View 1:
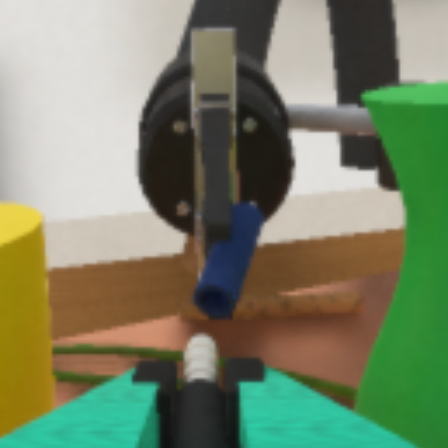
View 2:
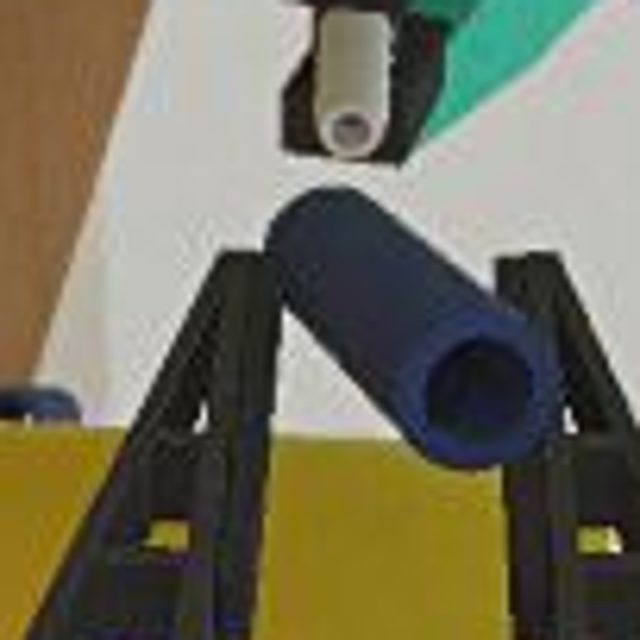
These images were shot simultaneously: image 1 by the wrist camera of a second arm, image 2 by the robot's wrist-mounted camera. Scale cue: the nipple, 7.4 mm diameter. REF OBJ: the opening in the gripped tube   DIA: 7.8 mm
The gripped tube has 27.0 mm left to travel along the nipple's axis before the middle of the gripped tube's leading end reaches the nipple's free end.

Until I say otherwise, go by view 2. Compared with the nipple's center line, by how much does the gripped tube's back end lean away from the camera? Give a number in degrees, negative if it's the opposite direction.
-16
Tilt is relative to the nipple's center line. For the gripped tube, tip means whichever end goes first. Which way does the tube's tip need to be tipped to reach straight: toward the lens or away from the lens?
Toward the lens, by 16°.
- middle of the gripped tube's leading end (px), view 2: (328, 251)
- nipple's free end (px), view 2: (350, 131)
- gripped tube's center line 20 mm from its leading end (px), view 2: (401, 320)
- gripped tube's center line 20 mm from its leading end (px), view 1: (231, 253)
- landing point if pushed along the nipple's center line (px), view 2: (337, 102)
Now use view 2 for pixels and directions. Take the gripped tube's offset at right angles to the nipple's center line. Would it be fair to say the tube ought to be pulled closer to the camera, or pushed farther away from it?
pushed
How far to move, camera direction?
2.9 mm away from the camera.
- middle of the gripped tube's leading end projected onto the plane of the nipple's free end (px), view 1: (215, 351)
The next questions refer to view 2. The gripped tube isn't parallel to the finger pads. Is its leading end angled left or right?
left
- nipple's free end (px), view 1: (201, 346)
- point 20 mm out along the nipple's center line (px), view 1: (202, 308)
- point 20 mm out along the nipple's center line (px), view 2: (345, 239)
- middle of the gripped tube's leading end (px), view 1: (214, 301)
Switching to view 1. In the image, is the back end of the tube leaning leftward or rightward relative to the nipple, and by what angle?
Rightward, 14°
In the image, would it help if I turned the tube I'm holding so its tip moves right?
Yes
